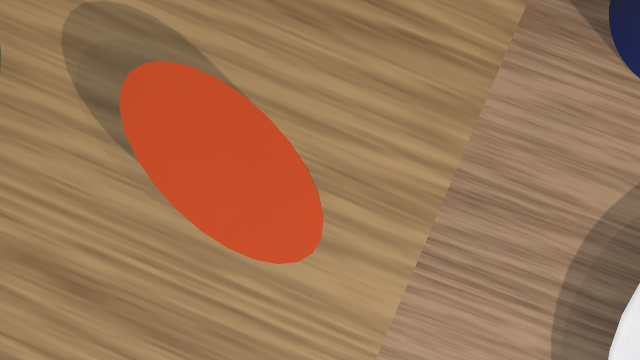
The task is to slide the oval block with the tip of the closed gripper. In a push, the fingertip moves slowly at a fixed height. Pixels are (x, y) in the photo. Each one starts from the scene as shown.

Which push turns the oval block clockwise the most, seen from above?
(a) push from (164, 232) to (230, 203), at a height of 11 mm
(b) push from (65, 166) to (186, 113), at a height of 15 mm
(b)

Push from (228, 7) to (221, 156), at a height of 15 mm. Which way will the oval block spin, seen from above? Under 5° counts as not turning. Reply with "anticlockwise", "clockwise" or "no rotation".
anticlockwise

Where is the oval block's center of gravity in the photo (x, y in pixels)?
(225, 163)

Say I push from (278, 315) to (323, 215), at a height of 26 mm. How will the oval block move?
It slides, and turns counterclockwise by about 20° (seen from above).

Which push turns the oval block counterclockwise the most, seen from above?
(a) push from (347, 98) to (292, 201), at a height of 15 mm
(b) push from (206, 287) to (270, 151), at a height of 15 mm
(b)

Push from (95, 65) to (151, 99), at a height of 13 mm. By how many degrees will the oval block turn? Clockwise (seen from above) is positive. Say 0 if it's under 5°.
0
